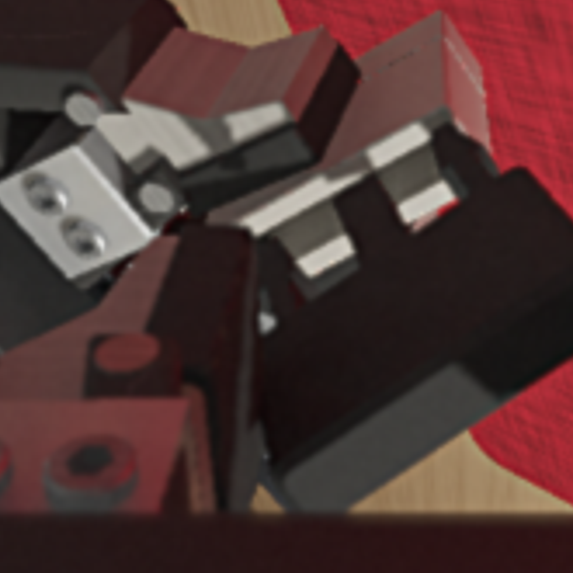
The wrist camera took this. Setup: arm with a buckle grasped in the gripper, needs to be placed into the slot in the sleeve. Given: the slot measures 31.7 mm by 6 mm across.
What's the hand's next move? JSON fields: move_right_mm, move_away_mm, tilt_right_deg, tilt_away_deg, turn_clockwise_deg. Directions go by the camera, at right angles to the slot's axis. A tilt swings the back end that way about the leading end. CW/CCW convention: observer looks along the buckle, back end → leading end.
{"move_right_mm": -2.2, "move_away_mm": 4.4, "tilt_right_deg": -12, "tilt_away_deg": 8, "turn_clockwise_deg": -2}

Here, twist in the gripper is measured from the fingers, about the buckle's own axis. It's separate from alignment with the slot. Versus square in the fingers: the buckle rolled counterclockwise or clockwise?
counterclockwise

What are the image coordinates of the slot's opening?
(344, 211)

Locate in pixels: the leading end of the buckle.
(363, 200)

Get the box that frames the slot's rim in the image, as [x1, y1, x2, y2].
[228, 133, 464, 283]

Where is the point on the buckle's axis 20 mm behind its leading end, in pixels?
(398, 273)

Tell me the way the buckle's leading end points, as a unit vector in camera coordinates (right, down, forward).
[-0.24, -0.32, 0.92]

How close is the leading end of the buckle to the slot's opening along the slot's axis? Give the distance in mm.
4.5 mm

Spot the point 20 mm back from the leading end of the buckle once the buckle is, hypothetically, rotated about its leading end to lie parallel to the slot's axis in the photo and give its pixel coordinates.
(355, 295)

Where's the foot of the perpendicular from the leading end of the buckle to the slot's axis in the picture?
(342, 229)

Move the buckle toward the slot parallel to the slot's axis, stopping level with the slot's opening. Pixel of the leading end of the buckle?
(364, 182)
